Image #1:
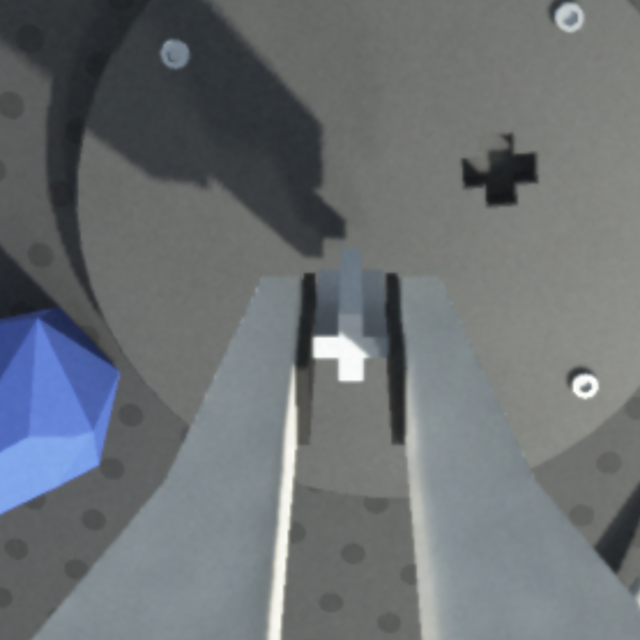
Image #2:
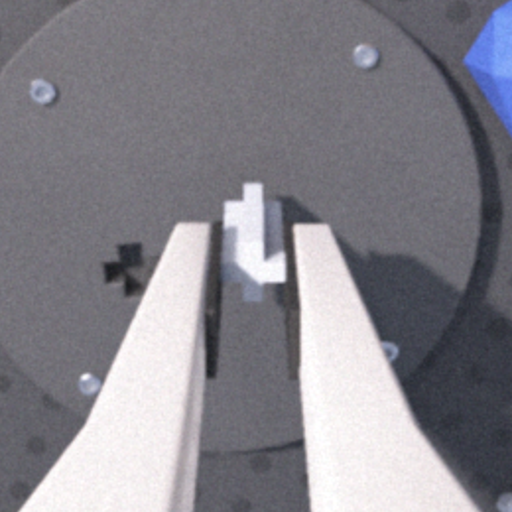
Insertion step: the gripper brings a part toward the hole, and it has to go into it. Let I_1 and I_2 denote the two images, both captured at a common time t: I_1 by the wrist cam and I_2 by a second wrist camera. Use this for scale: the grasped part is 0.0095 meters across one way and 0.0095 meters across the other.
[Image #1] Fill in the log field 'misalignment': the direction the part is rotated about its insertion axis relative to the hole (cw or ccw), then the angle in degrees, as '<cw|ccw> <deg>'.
cw 6
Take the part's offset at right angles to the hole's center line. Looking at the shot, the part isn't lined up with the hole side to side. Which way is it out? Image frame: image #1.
Left
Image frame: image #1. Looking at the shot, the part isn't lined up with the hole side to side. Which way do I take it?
Right
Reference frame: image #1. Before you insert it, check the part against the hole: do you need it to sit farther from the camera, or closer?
Closer
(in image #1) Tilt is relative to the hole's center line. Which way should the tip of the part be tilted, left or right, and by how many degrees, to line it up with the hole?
Right, 3 degrees
